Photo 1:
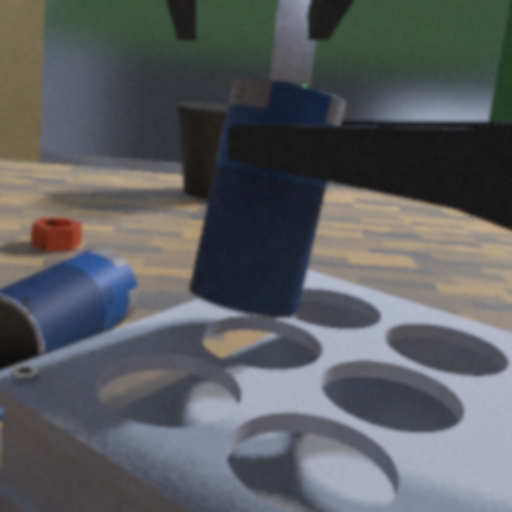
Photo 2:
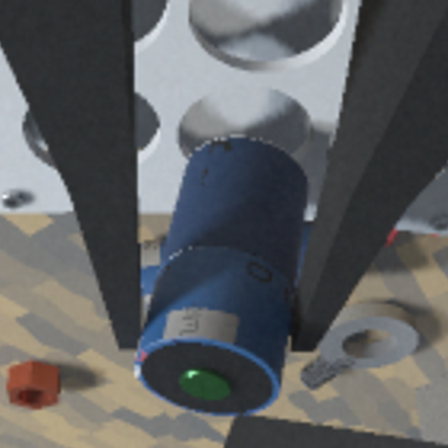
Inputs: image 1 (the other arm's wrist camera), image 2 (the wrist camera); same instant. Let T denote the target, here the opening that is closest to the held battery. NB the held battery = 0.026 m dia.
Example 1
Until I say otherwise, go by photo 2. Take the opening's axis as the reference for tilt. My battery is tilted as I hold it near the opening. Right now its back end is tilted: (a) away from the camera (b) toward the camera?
b
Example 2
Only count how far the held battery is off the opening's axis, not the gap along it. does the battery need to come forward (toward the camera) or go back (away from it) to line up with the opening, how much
forward, 6.0 mm
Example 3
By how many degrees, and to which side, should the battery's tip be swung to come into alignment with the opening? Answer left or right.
11.1 degrees, left
